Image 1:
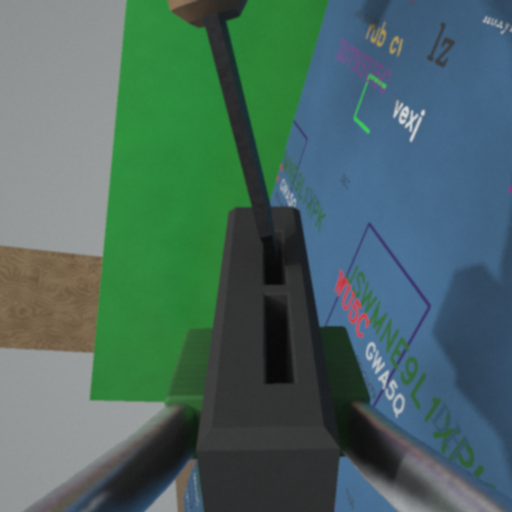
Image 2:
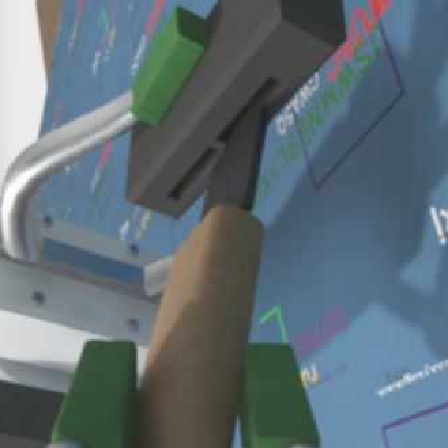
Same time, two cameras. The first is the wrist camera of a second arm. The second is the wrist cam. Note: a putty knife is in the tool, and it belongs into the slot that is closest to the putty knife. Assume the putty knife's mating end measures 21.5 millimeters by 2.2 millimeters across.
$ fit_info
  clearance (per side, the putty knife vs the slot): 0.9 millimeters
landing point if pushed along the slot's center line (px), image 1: (275, 259)
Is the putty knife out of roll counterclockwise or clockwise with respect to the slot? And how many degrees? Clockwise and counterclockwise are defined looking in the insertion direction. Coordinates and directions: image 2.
1° counterclockwise
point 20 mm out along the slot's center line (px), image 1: (273, 154)
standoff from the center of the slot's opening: 0.7 mm
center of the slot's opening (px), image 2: (248, 113)
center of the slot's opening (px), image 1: (274, 254)
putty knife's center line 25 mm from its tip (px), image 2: (230, 186)
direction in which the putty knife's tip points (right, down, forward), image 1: [0.24, 0.87, 0.43]
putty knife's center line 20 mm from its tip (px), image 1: (249, 154)
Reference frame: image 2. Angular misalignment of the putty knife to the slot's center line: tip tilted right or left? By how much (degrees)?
7° right
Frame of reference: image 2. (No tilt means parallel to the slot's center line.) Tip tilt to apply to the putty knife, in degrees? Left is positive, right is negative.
+7°
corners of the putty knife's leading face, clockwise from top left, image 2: (250, 109), (254, 111), (237, 133), (233, 131)
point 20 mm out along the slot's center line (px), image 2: (249, 179)
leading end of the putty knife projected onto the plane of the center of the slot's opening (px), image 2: (243, 119)
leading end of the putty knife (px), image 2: (243, 121)
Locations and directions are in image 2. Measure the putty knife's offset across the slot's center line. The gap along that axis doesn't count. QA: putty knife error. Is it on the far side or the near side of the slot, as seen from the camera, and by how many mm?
Far side, 1.9 mm
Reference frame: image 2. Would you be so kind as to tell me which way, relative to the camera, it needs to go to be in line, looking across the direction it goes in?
Toward the camera
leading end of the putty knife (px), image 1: (275, 256)
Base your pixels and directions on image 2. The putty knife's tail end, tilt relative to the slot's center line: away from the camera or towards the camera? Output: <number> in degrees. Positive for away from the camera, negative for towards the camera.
-13
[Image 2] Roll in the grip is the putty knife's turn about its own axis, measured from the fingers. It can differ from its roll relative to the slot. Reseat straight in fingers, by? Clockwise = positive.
-29°
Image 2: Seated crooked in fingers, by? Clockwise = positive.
+29°
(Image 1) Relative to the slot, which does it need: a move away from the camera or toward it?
away
